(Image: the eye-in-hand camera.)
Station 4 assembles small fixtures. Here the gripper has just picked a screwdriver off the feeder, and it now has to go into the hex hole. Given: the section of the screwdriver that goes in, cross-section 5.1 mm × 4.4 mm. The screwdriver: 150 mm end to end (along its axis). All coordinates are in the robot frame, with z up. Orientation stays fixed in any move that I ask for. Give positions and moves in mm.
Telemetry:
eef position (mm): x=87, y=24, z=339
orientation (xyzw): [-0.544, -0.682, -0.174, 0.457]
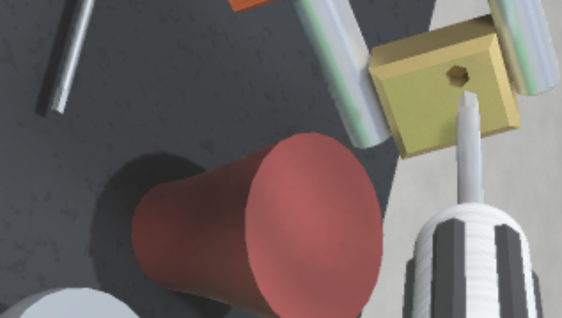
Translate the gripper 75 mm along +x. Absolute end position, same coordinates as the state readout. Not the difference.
x=162, y=24, z=339
